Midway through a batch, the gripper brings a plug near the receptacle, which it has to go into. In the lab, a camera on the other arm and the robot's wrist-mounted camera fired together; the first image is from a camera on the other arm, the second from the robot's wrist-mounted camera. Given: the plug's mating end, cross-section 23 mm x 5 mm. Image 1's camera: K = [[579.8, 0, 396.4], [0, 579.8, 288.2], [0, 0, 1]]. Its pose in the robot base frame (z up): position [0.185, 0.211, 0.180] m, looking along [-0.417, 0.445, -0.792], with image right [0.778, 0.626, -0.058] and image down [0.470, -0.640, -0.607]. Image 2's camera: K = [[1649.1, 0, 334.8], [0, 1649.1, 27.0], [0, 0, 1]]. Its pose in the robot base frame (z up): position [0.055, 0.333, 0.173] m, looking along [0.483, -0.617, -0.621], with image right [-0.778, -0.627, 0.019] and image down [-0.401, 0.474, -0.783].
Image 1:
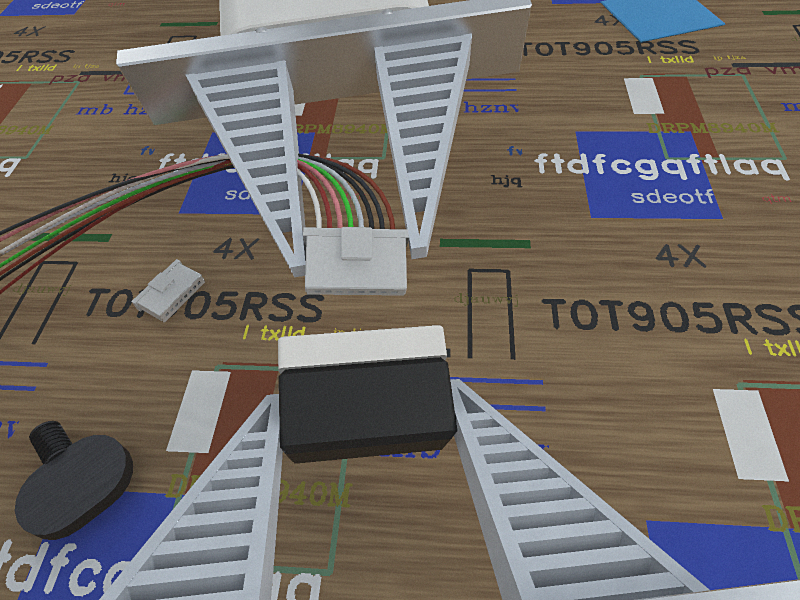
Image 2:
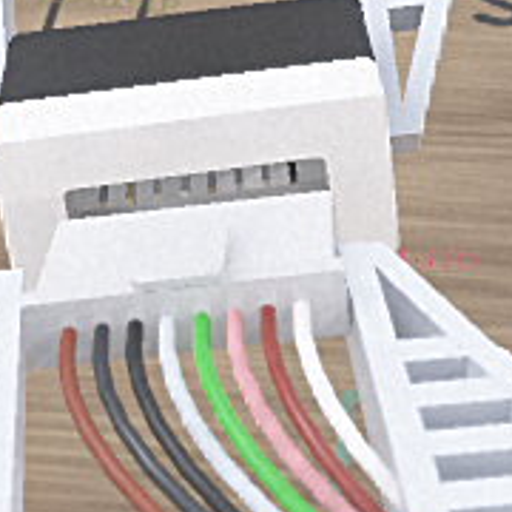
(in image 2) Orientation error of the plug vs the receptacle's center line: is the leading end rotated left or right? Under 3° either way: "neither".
Right

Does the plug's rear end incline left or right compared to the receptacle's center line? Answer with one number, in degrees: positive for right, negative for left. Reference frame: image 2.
-5

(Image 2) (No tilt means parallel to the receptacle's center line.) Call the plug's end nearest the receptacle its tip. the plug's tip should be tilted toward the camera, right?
yes

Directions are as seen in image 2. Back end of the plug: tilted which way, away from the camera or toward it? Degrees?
Toward the camera, 4°

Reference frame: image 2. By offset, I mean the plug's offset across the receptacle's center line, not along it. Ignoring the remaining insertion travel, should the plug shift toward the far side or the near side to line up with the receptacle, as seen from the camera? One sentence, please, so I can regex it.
It should shift toward the far side.

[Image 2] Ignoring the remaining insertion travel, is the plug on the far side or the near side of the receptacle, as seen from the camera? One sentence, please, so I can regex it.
It is on the near side.

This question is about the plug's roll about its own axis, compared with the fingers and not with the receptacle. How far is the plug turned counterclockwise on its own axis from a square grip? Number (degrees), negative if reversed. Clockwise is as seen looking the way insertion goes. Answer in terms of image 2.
+6

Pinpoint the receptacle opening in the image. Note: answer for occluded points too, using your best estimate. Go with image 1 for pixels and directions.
(361, 343)

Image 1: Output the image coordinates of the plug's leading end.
(356, 291)

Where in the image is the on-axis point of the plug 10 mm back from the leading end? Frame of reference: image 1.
(356, 251)

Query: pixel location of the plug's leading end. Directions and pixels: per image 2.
(199, 231)

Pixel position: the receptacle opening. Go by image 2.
(198, 200)

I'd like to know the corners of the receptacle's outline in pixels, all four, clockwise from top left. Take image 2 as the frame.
(62, 190), (325, 156), (332, 210), (72, 244)

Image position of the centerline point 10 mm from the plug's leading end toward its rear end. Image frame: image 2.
(189, 290)

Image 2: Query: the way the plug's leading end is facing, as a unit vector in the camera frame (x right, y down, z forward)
[0.00, -0.34, 0.94]

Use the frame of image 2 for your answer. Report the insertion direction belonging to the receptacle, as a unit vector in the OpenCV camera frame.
[-0.09, -0.41, 0.91]

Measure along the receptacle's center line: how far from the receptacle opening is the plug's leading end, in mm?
11.2 mm

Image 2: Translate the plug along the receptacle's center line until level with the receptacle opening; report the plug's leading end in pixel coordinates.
(197, 165)

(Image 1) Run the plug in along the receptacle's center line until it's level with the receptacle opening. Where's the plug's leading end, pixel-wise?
(359, 338)

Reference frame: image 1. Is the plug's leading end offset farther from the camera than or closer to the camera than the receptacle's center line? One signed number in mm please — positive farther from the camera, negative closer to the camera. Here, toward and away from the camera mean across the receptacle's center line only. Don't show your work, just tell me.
-3.6

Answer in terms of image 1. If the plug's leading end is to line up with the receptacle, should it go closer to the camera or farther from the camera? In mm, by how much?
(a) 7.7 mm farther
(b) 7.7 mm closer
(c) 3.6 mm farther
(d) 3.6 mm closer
c
